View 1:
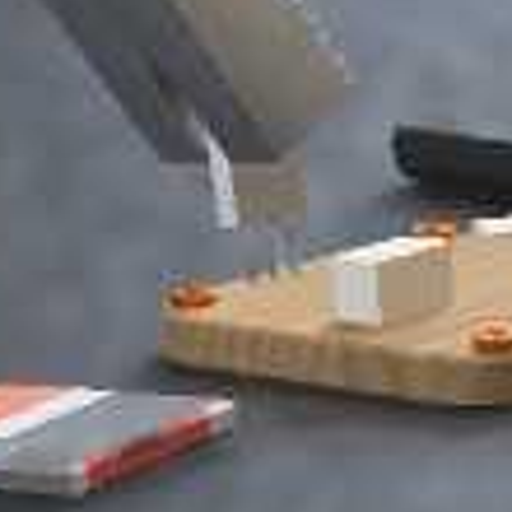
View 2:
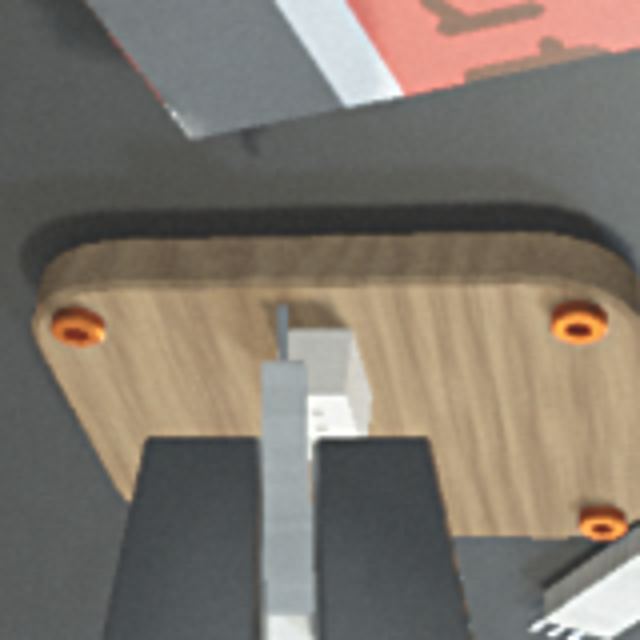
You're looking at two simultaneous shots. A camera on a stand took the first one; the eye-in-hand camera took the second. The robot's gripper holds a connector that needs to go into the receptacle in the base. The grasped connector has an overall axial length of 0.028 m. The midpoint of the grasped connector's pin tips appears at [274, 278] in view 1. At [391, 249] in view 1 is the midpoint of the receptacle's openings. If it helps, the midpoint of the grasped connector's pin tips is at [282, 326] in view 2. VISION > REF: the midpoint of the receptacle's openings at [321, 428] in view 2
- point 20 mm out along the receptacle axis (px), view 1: [379, 62]
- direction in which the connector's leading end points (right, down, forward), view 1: [0.16, 0.98, 0.10]
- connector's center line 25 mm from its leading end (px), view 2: [289, 606]
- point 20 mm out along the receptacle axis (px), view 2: [297, 636]
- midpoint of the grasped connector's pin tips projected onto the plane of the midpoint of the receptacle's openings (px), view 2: [283, 324]
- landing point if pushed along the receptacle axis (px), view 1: [274, 280]
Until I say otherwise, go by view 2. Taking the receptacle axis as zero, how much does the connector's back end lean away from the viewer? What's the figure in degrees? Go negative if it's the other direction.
-1
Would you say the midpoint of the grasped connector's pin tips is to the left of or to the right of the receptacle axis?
left
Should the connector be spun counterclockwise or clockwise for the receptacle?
Counterclockwise
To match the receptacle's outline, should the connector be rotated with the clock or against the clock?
against
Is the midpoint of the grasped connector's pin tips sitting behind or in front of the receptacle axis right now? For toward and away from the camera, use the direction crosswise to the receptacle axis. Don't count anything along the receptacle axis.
in front
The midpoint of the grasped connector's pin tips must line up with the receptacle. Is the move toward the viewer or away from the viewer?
away
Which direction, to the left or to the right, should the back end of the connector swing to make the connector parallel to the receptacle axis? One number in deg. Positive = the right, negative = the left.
-7
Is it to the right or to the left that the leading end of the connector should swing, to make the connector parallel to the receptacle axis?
right
